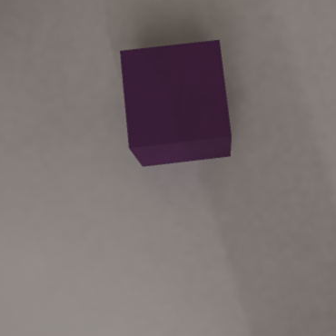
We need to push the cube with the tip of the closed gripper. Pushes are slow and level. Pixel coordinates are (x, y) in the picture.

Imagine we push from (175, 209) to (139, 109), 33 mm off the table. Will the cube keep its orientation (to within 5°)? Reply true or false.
false
